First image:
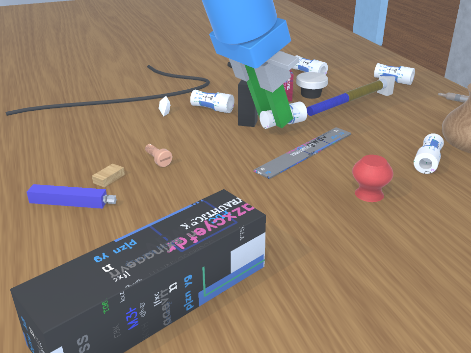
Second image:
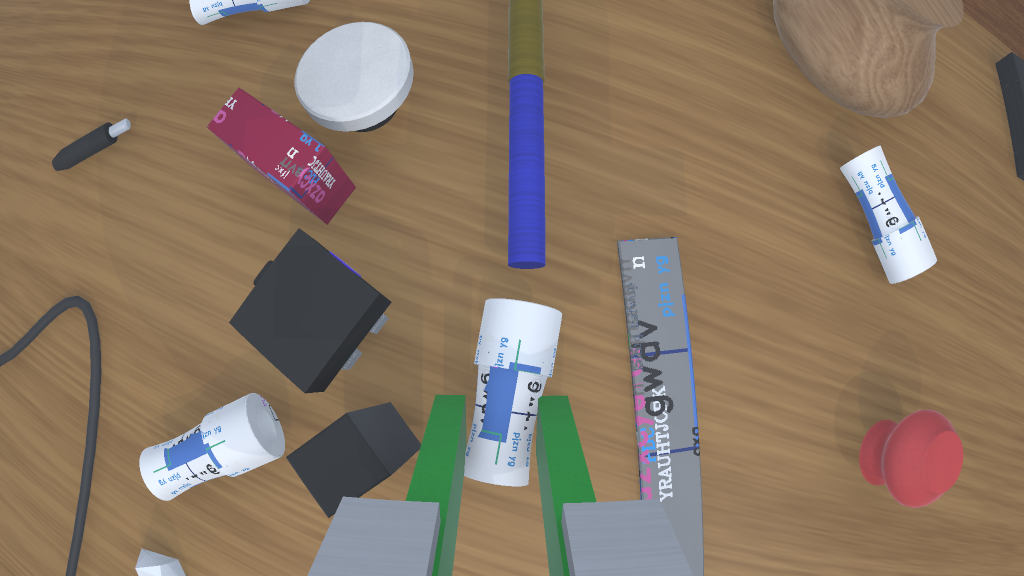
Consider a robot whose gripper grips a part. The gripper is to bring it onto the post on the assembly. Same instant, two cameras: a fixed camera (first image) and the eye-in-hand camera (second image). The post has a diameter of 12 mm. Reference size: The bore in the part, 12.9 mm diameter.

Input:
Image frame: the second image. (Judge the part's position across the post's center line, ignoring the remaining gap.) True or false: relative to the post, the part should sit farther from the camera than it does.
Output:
True
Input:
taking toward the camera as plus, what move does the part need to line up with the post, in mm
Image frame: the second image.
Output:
-3.6 mm
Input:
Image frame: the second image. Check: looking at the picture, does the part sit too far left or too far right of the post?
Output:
Too far left
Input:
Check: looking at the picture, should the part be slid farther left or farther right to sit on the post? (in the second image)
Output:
Farther right
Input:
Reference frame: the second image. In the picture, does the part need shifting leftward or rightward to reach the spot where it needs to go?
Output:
It needs shifting rightward.
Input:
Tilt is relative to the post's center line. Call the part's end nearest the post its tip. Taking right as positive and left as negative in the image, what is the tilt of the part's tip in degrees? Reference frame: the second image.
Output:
10°
